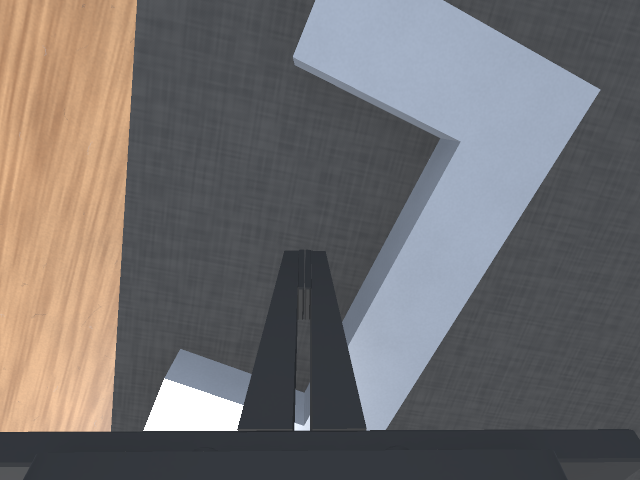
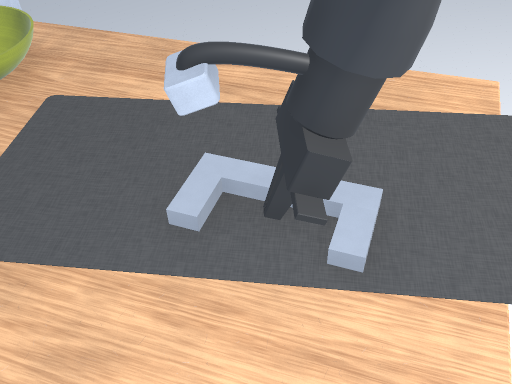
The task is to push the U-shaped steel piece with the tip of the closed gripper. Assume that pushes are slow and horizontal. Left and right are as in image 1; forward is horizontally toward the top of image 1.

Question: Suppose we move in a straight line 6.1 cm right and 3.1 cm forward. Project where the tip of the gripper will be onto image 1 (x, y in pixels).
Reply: [501, 168]

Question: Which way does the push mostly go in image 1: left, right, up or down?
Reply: right

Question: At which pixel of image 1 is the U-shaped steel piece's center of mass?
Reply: [365, 287]

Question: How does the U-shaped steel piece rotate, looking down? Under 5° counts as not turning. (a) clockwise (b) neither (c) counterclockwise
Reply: a
